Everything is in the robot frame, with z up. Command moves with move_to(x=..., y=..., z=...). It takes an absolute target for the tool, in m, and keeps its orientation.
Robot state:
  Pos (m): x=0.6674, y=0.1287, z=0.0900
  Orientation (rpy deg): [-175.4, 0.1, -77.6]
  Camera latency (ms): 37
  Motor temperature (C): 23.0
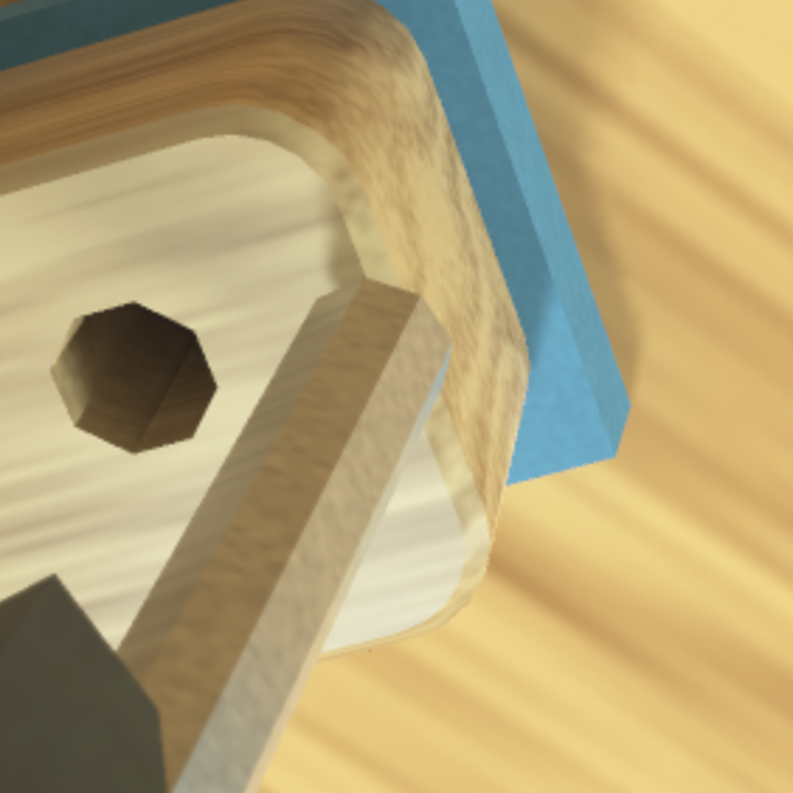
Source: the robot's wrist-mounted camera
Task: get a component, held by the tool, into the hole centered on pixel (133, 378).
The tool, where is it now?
x=0.6674, y=0.1287, z=0.0900
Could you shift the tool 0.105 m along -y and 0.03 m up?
move_to(x=0.6674, y=0.0237, z=0.1200)
